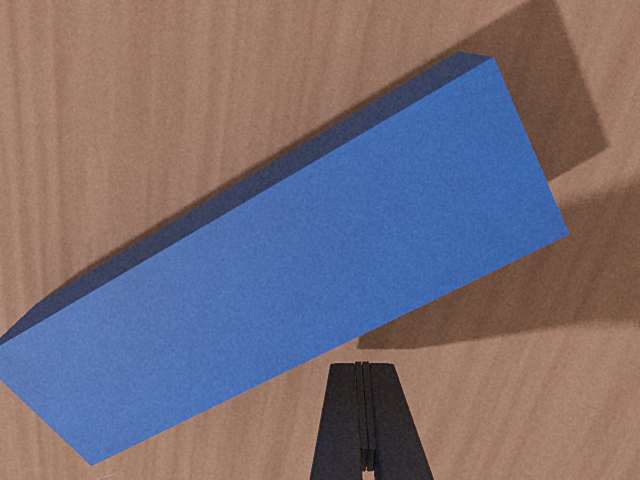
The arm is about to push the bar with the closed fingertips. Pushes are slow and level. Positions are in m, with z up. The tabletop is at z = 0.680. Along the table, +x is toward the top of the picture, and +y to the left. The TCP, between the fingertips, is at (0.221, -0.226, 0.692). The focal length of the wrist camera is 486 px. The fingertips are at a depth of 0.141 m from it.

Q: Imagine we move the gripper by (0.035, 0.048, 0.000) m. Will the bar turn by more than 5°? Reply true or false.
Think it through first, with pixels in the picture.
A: The push goes from (361, 373) to (182, 262).
In the picture, it goes mostly left.
The center of mass is at (261, 274).
The push's line passes below the center of mass.
Pushing left, below the center of mass, turns it clockwise.
Answer: true
